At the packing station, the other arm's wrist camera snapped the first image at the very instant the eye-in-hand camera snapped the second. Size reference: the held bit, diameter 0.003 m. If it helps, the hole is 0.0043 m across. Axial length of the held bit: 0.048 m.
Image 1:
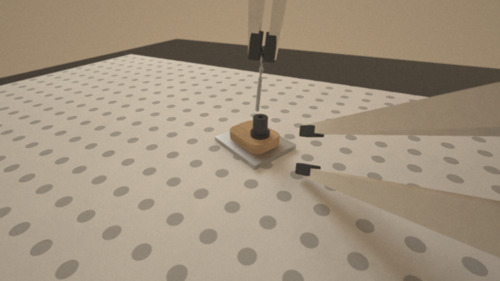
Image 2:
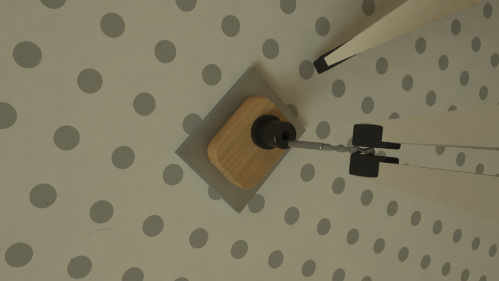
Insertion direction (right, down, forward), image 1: [0.02, 0.84, 0.54]
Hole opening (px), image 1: [260, 116]
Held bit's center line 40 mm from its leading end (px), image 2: [356, 149]
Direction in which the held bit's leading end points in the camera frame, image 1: [-0.06, 0.83, 0.55]
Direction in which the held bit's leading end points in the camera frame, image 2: [-0.52, -0.05, 0.85]
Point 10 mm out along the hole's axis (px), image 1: [260, 105]
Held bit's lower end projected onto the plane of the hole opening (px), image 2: [284, 142]
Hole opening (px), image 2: [285, 135]
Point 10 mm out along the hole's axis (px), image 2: [299, 138]
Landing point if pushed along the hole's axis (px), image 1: [257, 116]
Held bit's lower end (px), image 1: [257, 110]
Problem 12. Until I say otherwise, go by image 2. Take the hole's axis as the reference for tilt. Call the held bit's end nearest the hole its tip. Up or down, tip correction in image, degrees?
Up 5°
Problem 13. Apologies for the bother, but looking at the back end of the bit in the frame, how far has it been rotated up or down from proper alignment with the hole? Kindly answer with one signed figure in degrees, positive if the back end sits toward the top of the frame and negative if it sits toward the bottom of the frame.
+5°
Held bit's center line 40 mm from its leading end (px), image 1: [262, 58]
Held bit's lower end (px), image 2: [290, 143]
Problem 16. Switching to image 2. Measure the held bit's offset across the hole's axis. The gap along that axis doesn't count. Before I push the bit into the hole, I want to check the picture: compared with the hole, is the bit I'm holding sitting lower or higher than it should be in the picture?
lower
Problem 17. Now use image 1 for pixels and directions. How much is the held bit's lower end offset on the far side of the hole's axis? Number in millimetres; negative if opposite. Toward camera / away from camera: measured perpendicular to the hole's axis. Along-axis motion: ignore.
1.0
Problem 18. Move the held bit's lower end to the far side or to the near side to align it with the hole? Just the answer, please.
Near side
